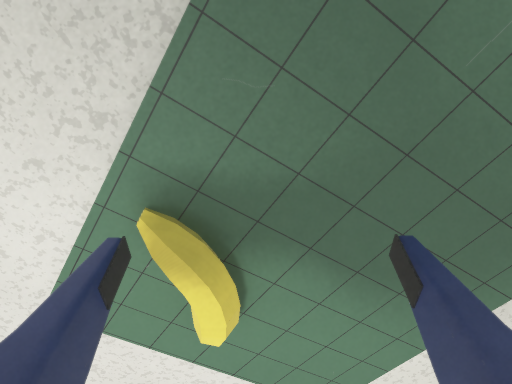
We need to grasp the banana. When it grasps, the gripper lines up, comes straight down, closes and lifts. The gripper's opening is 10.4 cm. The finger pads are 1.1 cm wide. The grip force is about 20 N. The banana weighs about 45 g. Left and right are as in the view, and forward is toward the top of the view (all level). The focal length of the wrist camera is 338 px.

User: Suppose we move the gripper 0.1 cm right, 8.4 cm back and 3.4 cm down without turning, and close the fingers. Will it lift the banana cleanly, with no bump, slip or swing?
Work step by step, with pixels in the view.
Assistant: Open fingertips: (176, 307) and (344, 306)
Their height above the table: 0.6 cm
Way in: clear.
The fingers overlap it by 1.9 cm from their tips.
Width at the pads: 2.9 cm
Once gripped, the pads press on it about 10° from head-on.
Weight: about 45 g
Center of mass: (202, 289), 2.6 cm horizontally from the middle of where it's gripped
The pads can hold that.
Answer: Yes
